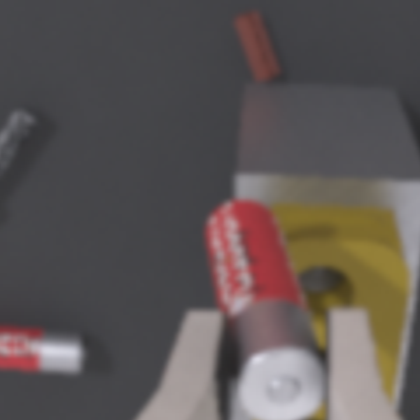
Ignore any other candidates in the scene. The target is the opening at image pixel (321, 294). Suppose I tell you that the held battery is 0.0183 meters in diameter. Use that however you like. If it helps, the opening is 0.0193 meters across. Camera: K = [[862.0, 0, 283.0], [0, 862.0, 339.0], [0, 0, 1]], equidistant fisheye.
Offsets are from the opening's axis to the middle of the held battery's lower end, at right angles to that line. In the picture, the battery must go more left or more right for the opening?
More right
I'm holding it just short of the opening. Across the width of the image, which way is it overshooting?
To the left.
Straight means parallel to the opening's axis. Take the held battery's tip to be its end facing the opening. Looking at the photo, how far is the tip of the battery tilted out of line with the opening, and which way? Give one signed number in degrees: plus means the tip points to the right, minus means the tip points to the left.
-9°
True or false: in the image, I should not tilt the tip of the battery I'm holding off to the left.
True
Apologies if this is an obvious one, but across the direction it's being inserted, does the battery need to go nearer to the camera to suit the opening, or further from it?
further
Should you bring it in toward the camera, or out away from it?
Out away from it
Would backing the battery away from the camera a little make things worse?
No
